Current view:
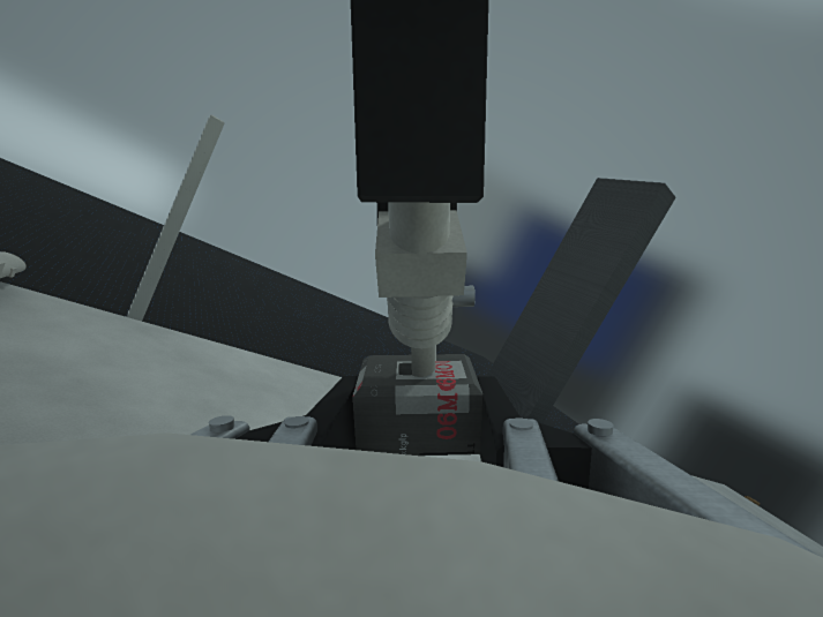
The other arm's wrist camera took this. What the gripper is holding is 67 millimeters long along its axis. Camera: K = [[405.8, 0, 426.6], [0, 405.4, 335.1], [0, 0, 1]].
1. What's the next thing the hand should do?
Swing the gripped part's back end 22° away from the camera, pivoting on its tip. Shift the gripped part 3.4 mm left and 2.4 mm away from the camera. Then push it straight in.

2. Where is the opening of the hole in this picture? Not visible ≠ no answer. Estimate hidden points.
(407, 368)

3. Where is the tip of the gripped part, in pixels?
(420, 366)

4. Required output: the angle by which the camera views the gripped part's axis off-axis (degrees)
45

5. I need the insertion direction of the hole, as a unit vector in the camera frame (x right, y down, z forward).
[0.00, 0.95, 0.32]

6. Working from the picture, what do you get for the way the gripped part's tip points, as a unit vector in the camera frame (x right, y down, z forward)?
[-0.01, 0.76, 0.65]

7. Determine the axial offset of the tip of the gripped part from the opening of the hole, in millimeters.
1.6

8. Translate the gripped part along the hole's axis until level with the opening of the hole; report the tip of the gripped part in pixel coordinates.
(420, 371)

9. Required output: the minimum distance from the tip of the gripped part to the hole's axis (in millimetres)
4.2
